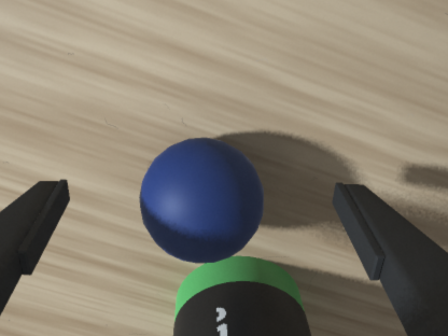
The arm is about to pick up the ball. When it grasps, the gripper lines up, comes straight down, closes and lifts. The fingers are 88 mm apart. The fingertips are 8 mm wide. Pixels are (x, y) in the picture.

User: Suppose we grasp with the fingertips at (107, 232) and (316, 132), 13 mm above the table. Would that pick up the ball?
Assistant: Yes.
